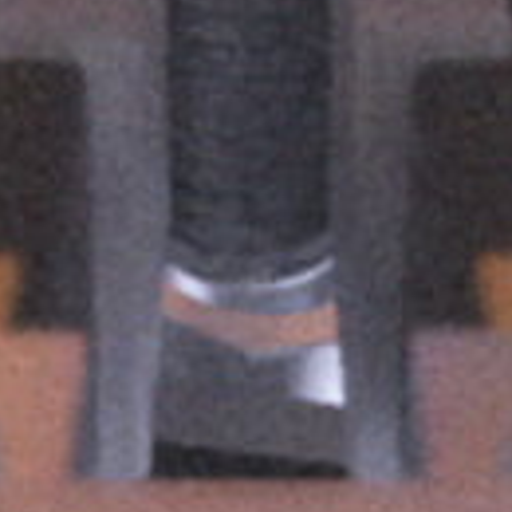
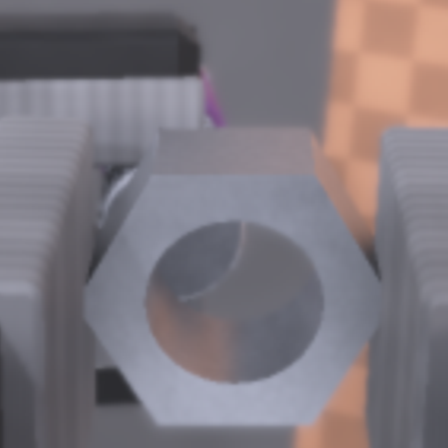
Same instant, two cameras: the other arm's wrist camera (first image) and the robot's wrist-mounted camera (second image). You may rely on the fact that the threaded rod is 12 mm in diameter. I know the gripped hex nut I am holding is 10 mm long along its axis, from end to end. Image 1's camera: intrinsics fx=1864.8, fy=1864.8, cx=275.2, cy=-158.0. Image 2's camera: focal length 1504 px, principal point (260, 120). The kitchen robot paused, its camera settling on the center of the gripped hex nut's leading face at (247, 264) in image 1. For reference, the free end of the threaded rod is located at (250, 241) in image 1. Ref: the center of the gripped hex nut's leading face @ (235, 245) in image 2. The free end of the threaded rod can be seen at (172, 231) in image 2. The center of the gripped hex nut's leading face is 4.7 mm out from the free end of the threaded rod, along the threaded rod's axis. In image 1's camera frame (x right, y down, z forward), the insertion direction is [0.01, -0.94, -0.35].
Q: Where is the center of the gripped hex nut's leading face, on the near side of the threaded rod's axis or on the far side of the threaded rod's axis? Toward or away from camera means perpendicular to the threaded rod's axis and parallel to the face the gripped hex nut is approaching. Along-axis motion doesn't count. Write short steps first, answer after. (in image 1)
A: Image 1: leading end at (247, 264), threaded rod at (250, 241)
Image 2: leading end at (235, 245), threaded rod at (172, 231)
Let g be the gap along the axis, d the offset away from image 1's camera, and s the offset to the right in image 1
s ≈ -0.2 mm
In image 1 it looks 1.5 mm out along the axis: 0.84 g - 0.53 d = 1.5
In image 2 it looks 4.6 mm across the axis (right is positive): 1.0 d + 0.09 s = 4.6
Solving: g = 4.7 mm, d = 4.6 mm
Answer: far side
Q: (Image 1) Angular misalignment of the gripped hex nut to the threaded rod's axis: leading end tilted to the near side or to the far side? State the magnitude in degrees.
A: far side, 4°
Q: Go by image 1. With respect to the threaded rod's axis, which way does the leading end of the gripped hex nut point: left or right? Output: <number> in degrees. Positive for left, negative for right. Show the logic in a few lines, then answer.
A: Leading end at (247, 264)
10 mm back along its center line: (220, 397)
If it were straight, that would be at (247, 392)
The difference has a component of 26.5 px left
At about 15.0 px/mm, that's 26.5 / 15.0 = 1.8 mm
Its tail end leans asin(1.8 / 10) = 10° that way, so its leading end points right
Answer: -10
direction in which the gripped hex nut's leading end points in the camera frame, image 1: [0.18, -0.95, -0.27]
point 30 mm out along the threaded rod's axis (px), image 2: (184, 341)
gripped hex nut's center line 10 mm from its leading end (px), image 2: (234, 302)
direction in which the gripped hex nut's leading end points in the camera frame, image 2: [-0.01, -0.32, 0.95]
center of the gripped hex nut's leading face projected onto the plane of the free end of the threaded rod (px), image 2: (232, 232)
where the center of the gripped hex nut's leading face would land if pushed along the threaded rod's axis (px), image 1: (247, 201)
